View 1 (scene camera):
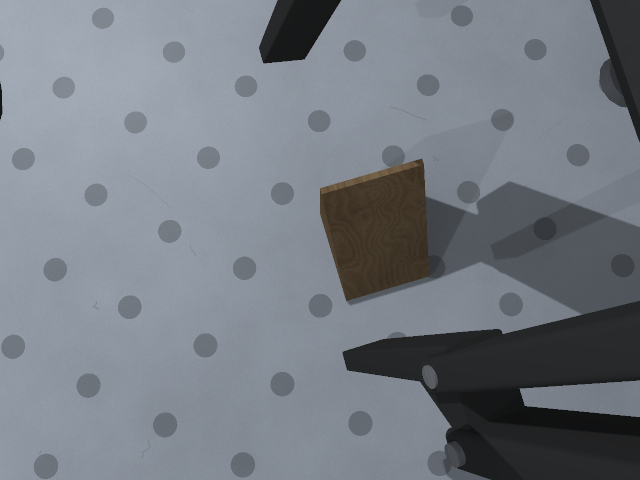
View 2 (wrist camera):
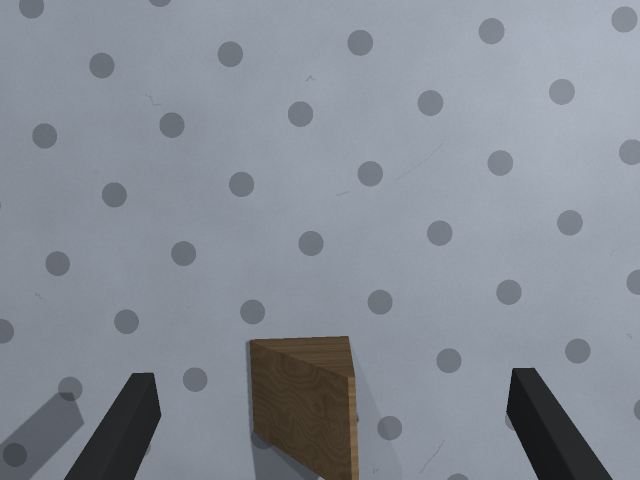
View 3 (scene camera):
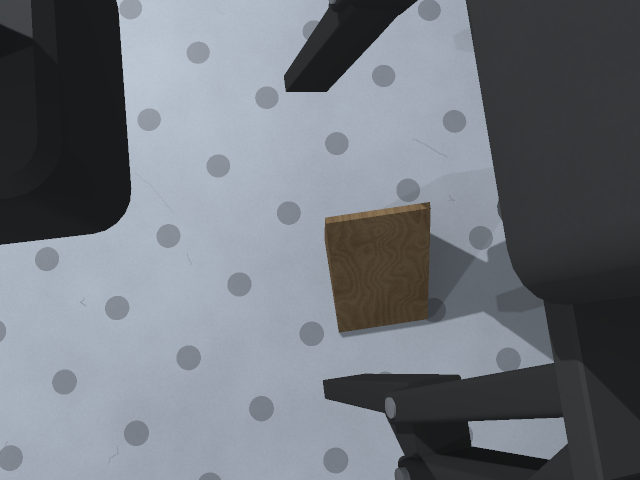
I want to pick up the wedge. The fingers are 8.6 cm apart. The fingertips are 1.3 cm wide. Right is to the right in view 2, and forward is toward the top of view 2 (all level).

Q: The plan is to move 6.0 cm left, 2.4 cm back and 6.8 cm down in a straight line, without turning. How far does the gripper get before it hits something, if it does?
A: About 5.6 cm
